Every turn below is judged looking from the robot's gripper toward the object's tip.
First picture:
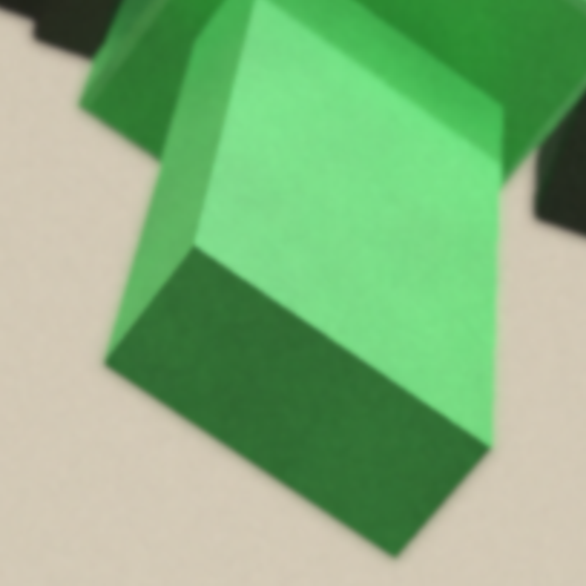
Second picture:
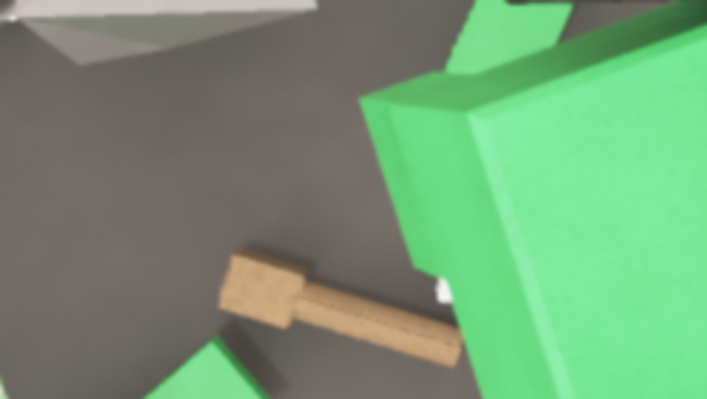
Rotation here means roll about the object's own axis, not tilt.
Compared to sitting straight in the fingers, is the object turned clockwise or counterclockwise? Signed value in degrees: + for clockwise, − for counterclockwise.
-16.6

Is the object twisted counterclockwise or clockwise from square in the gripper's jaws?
Counterclockwise
